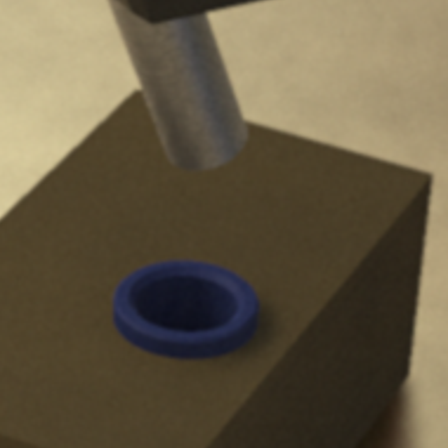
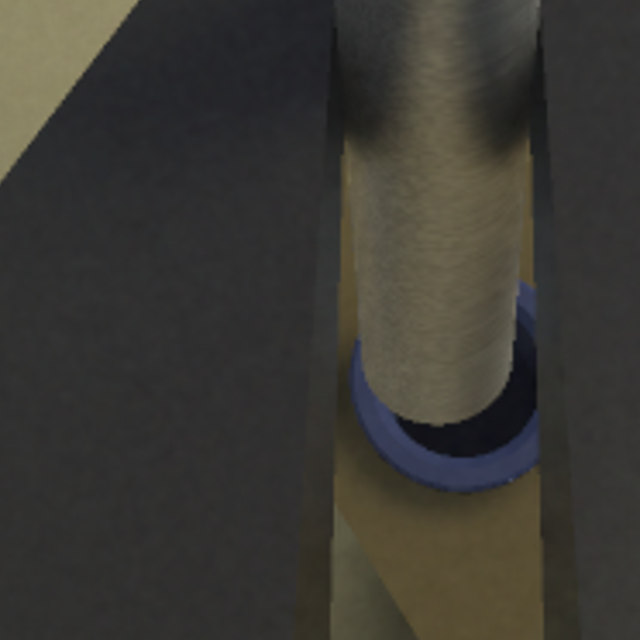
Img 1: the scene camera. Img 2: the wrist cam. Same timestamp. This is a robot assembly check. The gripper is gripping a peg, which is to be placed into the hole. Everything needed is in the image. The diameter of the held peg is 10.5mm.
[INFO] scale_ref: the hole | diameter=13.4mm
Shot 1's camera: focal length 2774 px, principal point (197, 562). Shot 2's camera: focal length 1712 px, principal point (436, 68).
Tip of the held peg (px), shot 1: (207, 141)
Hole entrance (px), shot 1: (186, 298)
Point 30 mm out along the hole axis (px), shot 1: (197, 94)
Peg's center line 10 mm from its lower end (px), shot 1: (184, 80)
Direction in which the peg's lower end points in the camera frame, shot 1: [0.27, 0.63, 0.73]
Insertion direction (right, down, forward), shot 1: [-0.05, 0.77, 0.63]
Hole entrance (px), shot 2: (462, 375)
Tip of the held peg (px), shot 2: (436, 354)
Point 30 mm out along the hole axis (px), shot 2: (459, 334)
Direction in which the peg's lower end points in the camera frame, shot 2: [0.00, 0.59, 0.81]
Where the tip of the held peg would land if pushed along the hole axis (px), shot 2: (442, 383)
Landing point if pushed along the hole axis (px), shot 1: (197, 303)
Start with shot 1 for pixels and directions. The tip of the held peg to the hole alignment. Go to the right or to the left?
Left
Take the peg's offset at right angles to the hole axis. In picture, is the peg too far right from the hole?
Yes
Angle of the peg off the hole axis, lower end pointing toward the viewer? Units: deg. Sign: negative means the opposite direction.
-11
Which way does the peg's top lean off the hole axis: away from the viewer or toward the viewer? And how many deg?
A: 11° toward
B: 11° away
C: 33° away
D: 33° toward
A
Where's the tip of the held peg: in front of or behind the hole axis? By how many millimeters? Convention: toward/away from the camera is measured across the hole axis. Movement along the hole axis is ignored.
1 mm in front
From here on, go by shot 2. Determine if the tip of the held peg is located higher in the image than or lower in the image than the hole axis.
Lower
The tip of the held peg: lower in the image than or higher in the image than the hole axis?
Lower
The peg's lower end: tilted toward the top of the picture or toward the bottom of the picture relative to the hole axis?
Down
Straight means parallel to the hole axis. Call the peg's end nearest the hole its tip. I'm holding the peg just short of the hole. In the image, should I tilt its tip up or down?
Up
